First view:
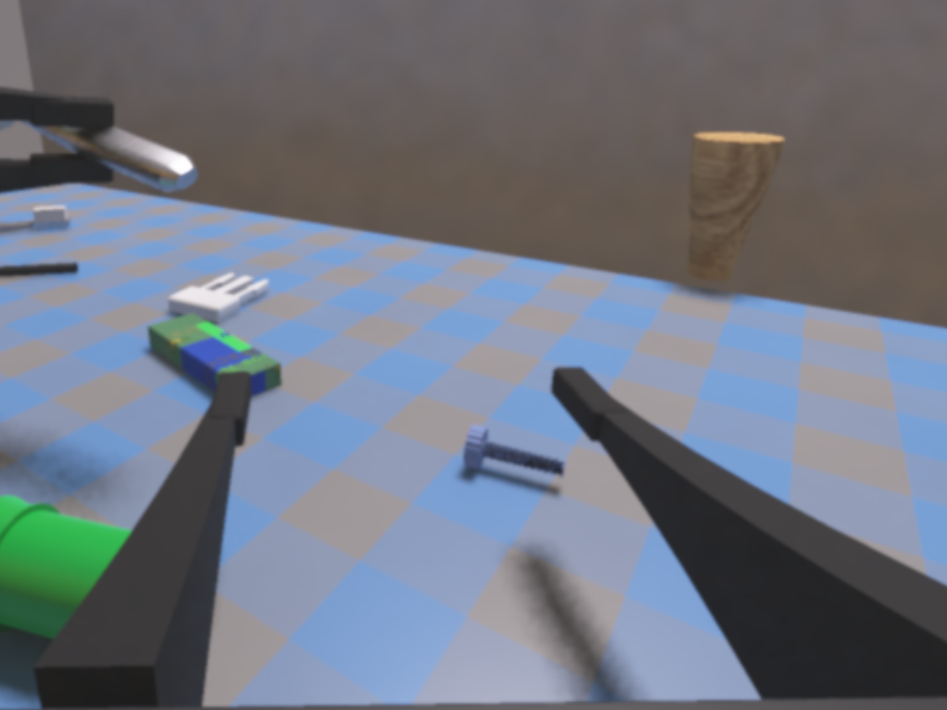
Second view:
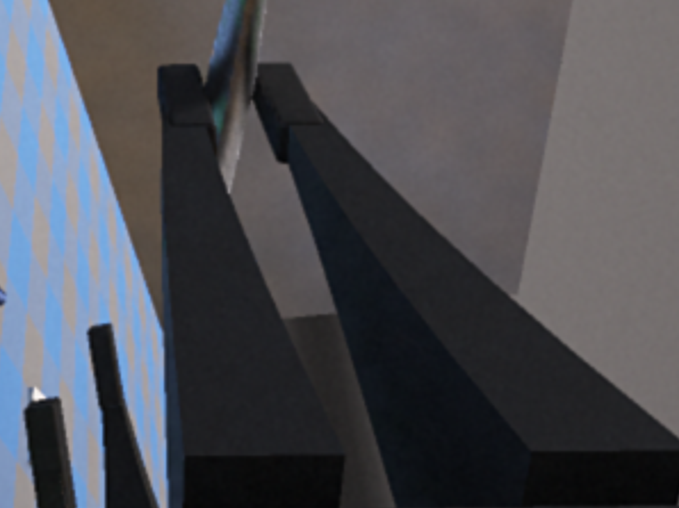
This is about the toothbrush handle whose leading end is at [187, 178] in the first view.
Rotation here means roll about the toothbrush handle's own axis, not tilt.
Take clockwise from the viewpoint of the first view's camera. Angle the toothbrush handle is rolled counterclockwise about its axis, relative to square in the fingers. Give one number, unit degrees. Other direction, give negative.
15
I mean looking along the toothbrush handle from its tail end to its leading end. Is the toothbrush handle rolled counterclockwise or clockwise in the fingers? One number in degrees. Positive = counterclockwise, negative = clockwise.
-15
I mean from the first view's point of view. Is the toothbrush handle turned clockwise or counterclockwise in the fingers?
counterclockwise
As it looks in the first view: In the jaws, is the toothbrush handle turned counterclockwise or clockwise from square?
counterclockwise
